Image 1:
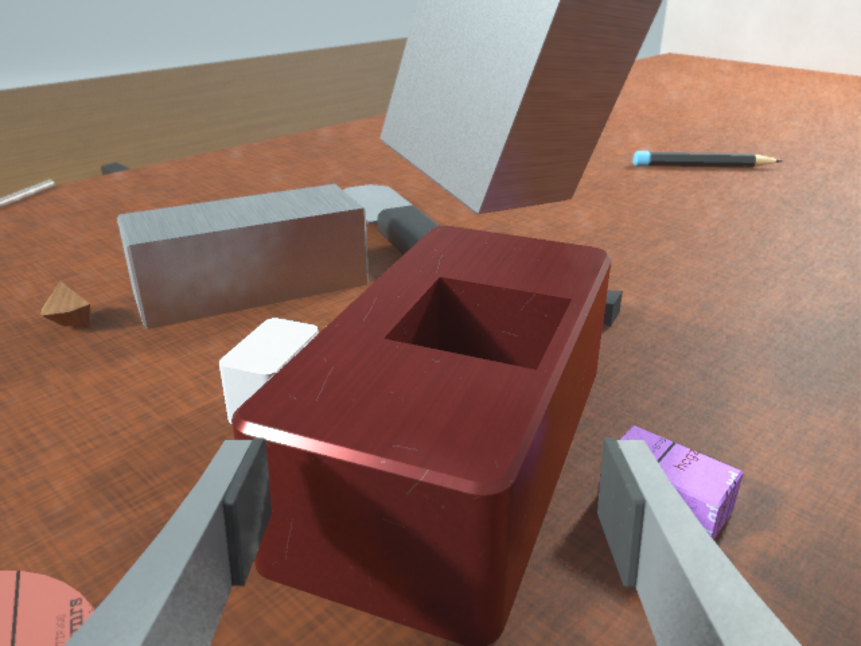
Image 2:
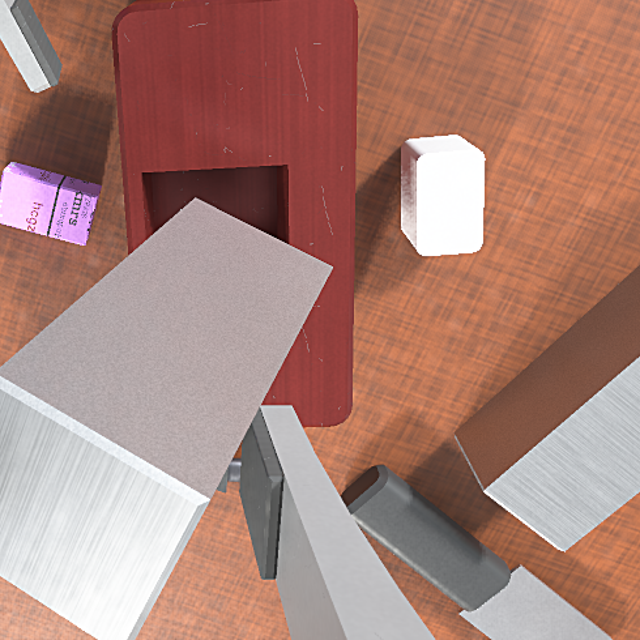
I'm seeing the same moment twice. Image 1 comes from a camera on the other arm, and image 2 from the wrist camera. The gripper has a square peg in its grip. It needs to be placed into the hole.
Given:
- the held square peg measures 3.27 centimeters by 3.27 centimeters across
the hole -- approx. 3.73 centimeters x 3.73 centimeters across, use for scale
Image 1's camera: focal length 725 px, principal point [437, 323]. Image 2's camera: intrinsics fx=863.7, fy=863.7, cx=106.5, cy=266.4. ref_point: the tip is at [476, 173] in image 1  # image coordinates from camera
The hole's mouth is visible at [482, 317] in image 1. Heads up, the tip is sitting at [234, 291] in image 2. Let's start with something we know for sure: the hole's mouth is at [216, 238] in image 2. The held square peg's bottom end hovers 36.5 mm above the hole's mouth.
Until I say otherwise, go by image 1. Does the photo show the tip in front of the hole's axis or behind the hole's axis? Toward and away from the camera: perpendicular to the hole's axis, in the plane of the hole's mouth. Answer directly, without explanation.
Behind
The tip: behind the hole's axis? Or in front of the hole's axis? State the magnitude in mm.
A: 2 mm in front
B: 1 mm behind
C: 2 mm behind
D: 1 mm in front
C
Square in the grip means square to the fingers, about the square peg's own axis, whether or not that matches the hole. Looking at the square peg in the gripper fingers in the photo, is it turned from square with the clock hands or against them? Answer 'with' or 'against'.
with
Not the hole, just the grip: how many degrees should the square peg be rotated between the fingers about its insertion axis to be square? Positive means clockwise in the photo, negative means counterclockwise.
-20°
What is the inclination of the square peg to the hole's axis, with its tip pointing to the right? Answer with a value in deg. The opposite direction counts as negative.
-17
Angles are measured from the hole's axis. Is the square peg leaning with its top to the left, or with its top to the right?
Top to the right
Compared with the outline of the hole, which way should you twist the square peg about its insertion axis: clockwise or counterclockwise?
Twist it counterclockwise.
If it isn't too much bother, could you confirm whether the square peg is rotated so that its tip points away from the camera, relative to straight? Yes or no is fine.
Yes
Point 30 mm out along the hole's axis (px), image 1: [487, 203]
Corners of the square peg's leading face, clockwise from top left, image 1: [385, 144], [475, 139], [564, 201], [476, 214]
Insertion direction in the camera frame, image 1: [-0.01, 0.88, 0.48]
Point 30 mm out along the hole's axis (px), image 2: [219, 277]
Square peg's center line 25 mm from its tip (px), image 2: [199, 337]
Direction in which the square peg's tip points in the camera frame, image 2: [0.40, -0.34, 0.85]
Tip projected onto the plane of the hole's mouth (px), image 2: [229, 241]
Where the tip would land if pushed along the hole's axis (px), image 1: [471, 313]
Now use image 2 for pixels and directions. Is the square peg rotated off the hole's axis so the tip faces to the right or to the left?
Right
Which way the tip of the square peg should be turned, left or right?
It should be turned to the left.
